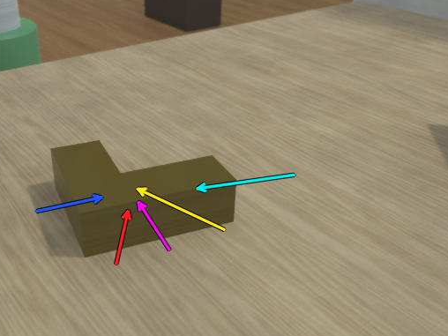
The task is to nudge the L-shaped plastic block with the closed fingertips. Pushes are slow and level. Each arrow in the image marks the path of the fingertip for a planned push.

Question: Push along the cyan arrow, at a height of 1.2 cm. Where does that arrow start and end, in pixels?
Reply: From (294, 174) to (197, 188)

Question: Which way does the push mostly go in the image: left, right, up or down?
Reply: left

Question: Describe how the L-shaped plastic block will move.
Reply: It slides along with almost no turn.
